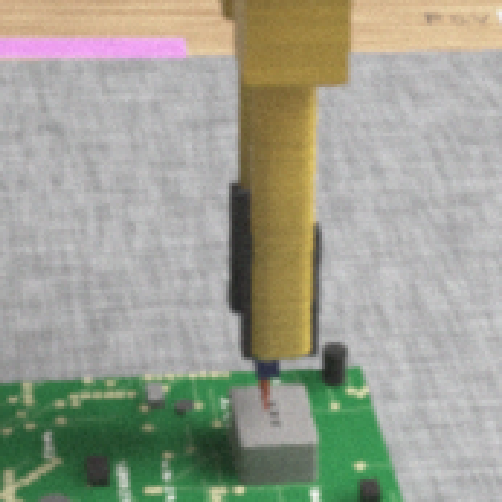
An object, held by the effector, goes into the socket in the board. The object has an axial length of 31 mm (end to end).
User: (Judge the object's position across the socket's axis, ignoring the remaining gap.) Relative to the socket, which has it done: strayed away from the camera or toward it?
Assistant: away
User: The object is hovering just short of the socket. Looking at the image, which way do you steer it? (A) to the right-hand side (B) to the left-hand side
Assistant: A
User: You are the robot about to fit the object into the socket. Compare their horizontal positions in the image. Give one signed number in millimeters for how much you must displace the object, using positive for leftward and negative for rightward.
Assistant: -1.9 mm
